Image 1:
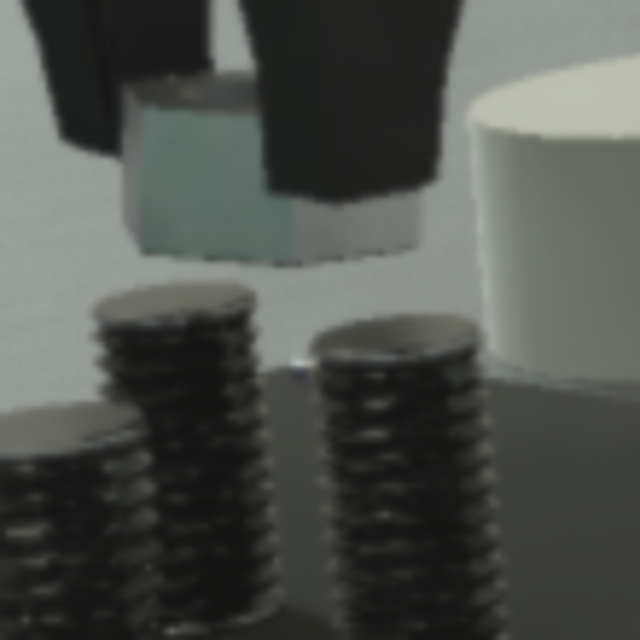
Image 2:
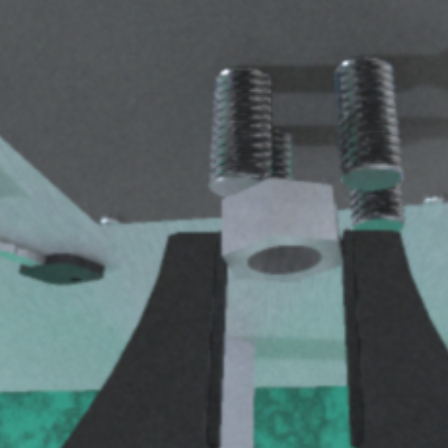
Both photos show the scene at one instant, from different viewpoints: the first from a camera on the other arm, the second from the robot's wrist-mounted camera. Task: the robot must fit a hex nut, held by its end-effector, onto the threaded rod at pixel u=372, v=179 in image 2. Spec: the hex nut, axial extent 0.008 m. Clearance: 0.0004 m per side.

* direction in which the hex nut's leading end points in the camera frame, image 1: [-0.04, 0.99, 0.10]
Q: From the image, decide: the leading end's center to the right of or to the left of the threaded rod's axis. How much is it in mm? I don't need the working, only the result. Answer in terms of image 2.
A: left, 13.9 mm
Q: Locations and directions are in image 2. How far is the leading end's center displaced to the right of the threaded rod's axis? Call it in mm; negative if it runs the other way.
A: -13.9
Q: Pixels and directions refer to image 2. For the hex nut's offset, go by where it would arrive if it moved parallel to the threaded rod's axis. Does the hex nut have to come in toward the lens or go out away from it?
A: out
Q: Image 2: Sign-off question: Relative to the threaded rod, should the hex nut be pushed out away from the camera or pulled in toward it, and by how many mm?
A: Out away from the camera, 1.1 mm
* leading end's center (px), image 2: [281, 204]
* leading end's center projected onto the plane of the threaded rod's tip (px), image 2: [281, 180]
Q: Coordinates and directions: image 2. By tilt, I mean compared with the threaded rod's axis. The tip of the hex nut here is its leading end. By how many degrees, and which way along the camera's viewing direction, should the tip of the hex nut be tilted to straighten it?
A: 5° toward the camera
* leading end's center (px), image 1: [270, 237]
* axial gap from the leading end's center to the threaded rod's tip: 3.7 mm
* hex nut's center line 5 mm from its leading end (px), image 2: [283, 236]
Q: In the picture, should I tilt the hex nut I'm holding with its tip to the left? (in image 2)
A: No
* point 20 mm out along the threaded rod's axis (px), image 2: [383, 319]
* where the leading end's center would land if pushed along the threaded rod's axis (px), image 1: [275, 300]
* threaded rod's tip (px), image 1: [394, 332]
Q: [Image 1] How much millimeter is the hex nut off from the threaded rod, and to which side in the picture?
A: 6.5 mm to the left
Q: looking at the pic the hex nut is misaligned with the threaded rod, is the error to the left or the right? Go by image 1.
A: to the left
